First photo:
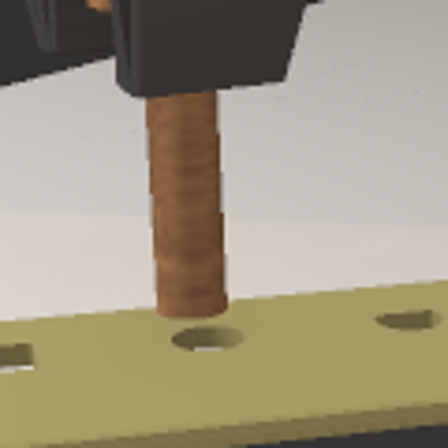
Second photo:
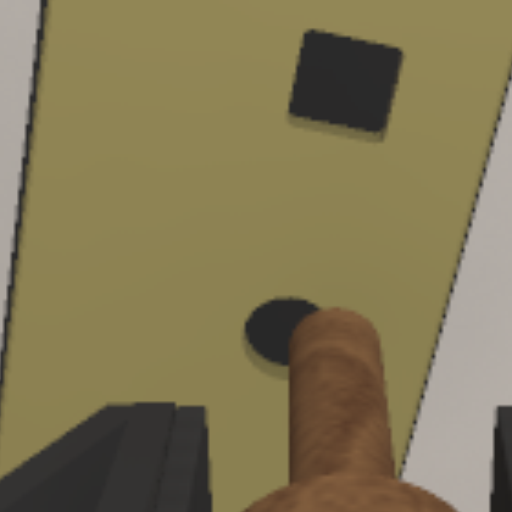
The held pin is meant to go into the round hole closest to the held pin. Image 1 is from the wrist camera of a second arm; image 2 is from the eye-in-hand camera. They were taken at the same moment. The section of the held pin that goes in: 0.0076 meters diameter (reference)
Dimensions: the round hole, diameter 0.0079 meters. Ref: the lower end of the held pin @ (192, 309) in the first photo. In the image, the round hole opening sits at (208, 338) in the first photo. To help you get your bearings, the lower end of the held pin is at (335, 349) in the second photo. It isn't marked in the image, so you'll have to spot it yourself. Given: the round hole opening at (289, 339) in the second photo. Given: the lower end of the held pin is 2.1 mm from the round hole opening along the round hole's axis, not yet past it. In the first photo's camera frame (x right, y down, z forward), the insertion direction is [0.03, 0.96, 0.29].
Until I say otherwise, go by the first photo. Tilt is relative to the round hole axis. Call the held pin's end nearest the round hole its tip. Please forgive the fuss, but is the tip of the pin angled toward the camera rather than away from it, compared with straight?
Yes
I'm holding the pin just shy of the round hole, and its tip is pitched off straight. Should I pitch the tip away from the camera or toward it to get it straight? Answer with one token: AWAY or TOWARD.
AWAY
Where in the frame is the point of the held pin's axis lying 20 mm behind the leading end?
(182, 126)
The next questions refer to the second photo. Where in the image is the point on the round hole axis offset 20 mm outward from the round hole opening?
(278, 466)
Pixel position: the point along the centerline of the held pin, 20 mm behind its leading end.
(342, 480)
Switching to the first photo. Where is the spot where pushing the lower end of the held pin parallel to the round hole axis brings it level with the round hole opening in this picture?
(192, 327)
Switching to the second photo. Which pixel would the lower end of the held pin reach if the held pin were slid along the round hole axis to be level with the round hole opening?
(335, 337)
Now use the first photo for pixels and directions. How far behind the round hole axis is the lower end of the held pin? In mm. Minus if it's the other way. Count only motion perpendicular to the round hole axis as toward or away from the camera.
4
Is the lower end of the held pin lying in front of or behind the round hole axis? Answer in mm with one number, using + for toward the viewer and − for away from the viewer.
-4
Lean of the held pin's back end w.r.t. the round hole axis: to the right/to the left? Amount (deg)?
left, 1°
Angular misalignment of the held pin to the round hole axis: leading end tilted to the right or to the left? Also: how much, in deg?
right, 1°
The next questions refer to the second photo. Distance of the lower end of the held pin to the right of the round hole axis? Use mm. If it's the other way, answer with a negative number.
4
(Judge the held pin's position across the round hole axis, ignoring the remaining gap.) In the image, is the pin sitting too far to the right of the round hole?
Yes
